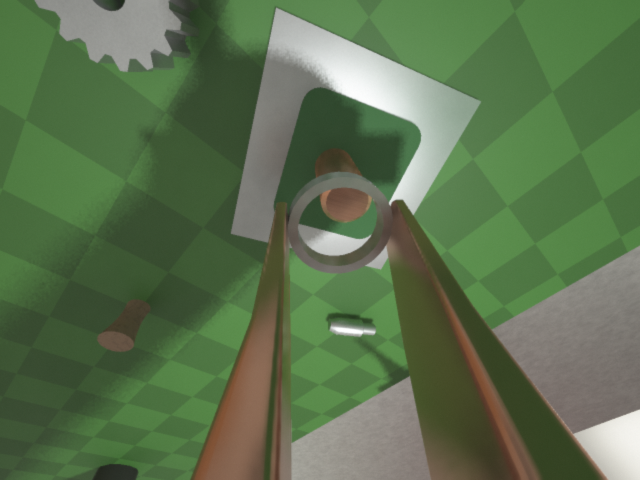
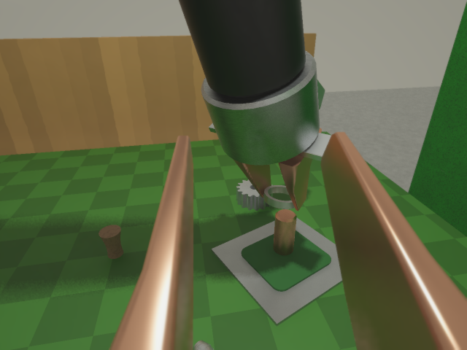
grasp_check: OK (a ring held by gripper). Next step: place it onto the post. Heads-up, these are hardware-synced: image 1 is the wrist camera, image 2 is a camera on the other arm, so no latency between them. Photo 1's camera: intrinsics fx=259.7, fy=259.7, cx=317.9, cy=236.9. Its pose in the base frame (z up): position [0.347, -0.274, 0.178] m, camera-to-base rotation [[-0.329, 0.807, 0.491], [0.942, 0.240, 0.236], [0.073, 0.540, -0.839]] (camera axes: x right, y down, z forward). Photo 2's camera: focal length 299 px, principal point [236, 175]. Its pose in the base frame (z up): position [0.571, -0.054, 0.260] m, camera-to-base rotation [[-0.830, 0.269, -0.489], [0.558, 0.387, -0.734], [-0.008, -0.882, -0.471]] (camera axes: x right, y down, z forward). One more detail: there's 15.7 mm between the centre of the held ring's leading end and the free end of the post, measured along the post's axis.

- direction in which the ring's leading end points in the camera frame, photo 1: [-0.10, -0.45, 0.89]
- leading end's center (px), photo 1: [337, 221]
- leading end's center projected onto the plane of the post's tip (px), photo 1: [332, 203]
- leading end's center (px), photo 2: [281, 199]

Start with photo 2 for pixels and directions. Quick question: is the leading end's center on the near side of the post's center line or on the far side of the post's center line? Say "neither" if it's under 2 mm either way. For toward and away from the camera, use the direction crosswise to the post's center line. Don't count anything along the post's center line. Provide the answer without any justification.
far side

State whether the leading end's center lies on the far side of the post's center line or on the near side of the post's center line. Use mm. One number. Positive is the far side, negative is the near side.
2
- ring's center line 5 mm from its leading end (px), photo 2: [282, 195]

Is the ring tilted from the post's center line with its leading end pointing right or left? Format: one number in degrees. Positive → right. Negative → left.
-4
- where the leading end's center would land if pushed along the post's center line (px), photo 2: [280, 212]
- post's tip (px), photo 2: [286, 214]
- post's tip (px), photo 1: [347, 202]
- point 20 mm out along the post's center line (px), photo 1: [356, 225]
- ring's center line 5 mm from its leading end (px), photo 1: [339, 226]

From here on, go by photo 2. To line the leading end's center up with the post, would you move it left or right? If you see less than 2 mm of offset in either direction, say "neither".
right
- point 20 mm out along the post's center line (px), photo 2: [287, 198]

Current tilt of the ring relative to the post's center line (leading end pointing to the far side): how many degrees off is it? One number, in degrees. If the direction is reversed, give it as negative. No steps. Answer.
-4

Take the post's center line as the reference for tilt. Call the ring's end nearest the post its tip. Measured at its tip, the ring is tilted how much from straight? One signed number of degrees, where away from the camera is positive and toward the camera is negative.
-4°
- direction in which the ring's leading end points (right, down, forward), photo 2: [-0.08, 0.91, 0.42]
